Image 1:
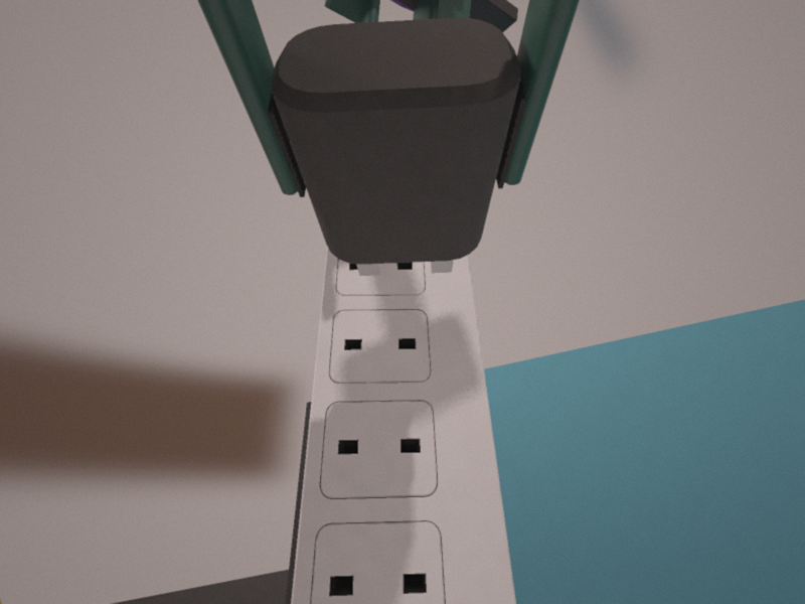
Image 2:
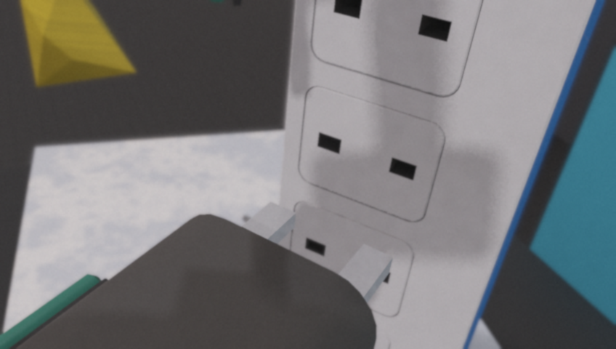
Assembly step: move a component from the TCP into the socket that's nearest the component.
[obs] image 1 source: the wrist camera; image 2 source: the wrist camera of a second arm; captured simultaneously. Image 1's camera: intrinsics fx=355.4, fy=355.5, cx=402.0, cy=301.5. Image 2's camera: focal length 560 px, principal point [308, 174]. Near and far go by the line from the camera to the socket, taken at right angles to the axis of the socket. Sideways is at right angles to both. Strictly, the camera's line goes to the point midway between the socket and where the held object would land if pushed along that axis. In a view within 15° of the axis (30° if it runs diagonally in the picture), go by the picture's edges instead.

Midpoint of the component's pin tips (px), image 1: [405, 269]
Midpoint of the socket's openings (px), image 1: [380, 344]
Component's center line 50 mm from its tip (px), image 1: [397, 119]
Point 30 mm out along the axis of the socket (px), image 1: [377, 309]
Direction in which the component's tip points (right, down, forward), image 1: [0.04, 0.49, 0.87]
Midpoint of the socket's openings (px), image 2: [365, 155]
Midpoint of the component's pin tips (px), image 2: [329, 234]
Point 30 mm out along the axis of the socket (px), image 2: [315, 211]
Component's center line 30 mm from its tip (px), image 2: [239, 329]
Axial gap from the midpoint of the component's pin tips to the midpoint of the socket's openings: 4.3 cm
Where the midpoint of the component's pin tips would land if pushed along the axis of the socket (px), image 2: [401, 144]
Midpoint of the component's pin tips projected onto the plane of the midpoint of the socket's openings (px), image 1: [402, 328]
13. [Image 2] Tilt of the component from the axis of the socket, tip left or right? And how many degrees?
Right, 3°
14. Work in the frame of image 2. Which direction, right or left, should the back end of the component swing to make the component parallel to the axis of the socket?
Right
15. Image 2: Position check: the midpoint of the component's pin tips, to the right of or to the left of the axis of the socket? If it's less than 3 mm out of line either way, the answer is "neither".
Right
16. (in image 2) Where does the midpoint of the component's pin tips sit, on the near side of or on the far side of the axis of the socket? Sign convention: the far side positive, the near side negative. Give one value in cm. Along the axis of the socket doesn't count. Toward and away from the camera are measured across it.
-1.0
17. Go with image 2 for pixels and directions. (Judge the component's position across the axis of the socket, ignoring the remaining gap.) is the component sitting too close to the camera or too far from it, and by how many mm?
too close to the camera, 10 mm
